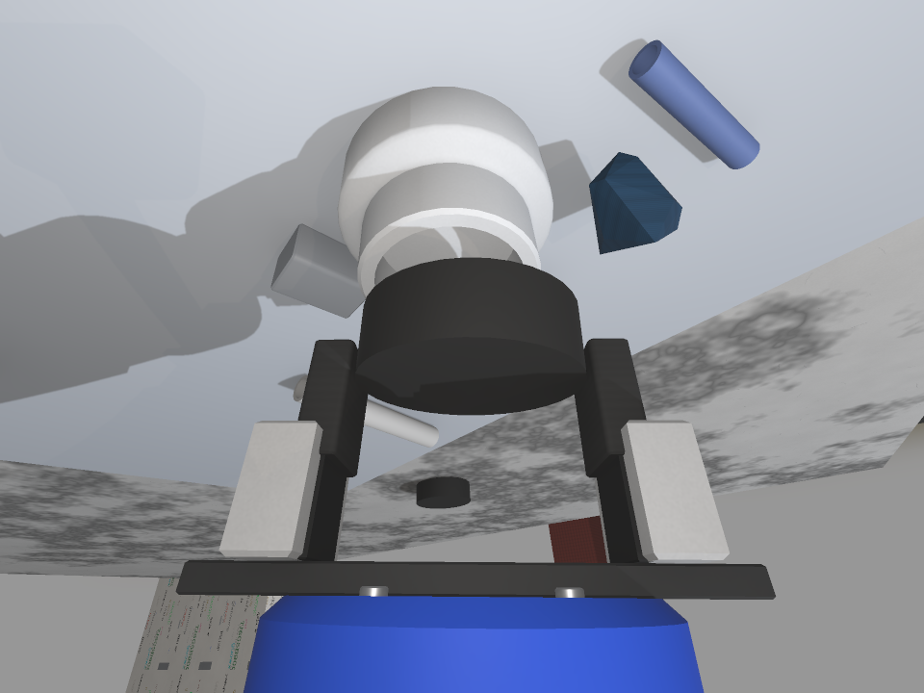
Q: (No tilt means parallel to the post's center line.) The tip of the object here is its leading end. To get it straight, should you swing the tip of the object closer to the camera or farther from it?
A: farther
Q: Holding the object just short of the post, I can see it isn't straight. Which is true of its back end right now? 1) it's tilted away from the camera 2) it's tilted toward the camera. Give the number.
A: 1
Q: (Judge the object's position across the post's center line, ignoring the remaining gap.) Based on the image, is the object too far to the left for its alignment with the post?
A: No
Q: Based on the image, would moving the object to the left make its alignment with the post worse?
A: No
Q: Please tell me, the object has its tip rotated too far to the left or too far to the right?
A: Too far to the right.
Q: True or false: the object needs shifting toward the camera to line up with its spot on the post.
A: True
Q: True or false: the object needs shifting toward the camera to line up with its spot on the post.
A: True
